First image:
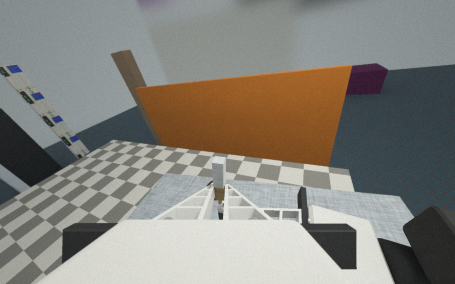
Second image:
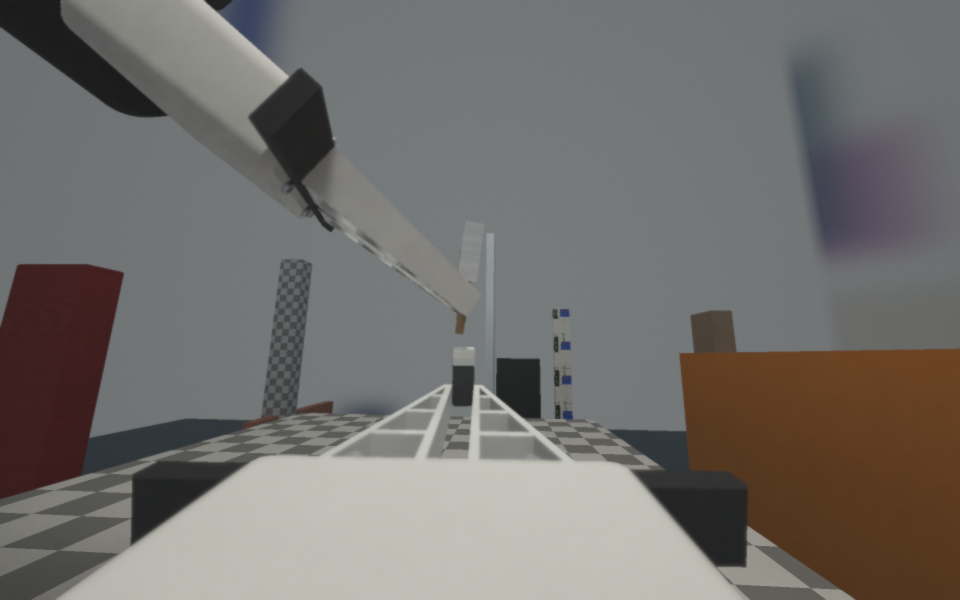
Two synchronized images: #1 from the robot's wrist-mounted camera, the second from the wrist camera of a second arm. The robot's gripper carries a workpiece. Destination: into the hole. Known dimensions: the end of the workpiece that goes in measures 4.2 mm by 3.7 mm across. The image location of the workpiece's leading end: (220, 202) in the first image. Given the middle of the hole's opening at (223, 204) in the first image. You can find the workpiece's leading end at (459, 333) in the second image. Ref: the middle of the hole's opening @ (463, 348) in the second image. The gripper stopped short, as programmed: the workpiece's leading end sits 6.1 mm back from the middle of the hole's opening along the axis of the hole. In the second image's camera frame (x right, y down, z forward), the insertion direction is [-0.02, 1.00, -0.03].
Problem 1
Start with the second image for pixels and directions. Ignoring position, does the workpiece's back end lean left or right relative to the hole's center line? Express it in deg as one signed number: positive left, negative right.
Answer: -6
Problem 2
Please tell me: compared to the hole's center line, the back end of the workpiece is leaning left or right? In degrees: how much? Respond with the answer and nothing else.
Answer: Right, 6°
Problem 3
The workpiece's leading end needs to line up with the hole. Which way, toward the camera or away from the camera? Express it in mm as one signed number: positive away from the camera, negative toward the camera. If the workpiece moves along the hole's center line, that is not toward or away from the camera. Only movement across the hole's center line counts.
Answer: -2
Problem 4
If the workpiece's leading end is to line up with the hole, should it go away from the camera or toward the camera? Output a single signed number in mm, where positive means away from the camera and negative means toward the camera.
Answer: -2
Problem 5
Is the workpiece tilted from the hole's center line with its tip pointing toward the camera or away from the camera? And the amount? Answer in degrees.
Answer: Away, 1°
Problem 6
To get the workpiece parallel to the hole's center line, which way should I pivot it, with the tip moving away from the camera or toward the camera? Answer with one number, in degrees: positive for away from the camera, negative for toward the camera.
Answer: -1
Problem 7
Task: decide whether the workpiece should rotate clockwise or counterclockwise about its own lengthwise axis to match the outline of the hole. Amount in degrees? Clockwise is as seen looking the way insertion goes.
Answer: Can't tell exactly from this view: somewhere between 31° clockwise and 18° counterclockwise. I'd look again from closer, or from another side.
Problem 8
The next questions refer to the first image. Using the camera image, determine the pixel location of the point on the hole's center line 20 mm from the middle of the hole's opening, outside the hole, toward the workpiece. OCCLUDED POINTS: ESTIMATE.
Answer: (222, 191)
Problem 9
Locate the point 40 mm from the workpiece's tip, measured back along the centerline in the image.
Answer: (219, 169)
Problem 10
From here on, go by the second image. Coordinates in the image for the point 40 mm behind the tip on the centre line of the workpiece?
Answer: (471, 244)
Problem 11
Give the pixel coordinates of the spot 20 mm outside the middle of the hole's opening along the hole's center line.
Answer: (464, 302)
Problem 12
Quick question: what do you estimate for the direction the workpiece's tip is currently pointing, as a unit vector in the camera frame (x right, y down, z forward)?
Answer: [-0.13, 0.99, -0.02]
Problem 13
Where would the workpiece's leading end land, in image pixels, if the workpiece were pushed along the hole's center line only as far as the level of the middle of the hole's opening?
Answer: (458, 347)
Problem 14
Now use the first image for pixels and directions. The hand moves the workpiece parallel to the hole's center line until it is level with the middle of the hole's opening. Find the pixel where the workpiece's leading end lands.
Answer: (220, 206)
